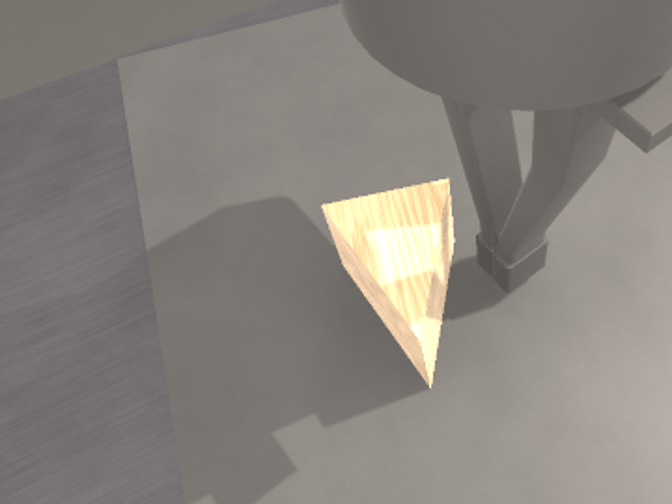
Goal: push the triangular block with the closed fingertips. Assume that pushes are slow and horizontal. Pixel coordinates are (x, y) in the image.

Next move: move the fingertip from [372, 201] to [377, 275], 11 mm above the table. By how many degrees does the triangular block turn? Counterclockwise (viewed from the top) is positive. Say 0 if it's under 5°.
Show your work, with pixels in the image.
In the image, it goes mostly down.
The center of mass is at [403, 268]. Projected to the push's height, it's at [406, 281].
The push's line passes left of the center of mass.
Pushing down, left of the center of mass, turns it counterclockwise.
Answer: 30
